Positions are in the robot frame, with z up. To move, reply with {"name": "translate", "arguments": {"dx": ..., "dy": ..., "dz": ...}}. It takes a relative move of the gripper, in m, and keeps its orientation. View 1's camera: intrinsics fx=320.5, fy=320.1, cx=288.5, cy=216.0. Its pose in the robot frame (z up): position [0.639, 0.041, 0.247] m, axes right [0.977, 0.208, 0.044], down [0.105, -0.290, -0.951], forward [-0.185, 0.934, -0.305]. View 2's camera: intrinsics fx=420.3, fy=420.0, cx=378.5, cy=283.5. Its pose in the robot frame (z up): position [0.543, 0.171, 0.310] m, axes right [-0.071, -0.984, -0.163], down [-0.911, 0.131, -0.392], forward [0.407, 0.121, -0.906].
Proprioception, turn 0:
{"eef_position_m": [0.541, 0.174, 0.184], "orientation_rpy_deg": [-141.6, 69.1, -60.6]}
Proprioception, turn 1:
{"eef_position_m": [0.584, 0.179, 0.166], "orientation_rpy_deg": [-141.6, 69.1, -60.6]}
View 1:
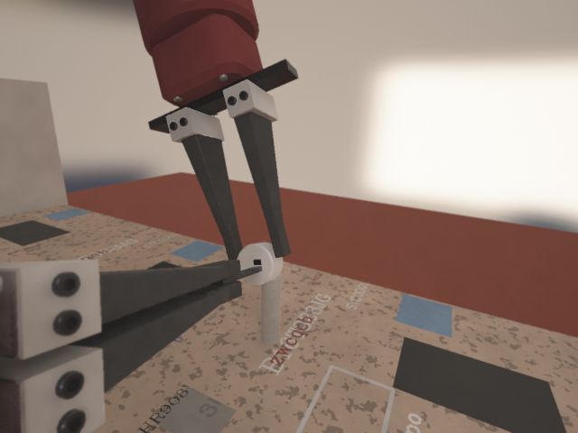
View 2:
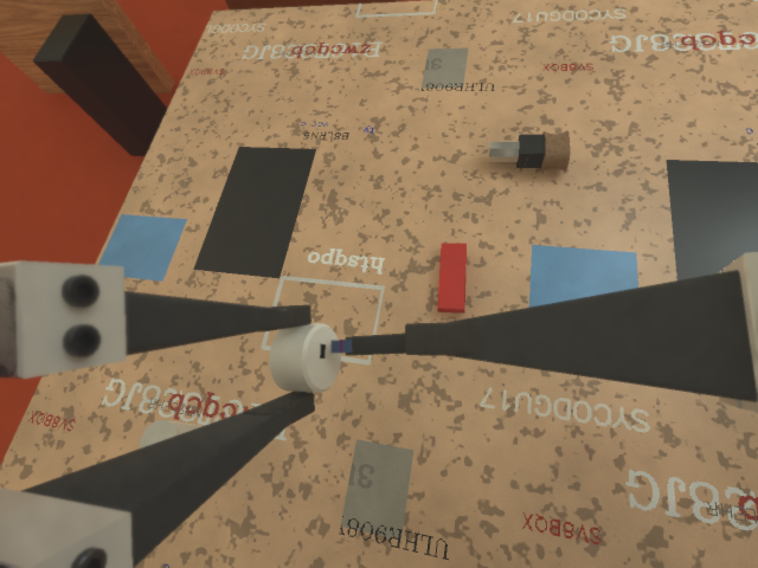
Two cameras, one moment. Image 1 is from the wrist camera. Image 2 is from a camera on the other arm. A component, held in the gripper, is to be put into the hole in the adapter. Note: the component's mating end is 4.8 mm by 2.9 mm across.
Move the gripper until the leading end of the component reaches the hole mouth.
{"name": "translate", "arguments": {"dx": -0.002, "dy": 0.003, "dz": 0.002}}
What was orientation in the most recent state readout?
[-141.6, 69.1, -60.6]
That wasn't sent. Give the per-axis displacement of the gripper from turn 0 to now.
[0.043, 0.005, -0.018]
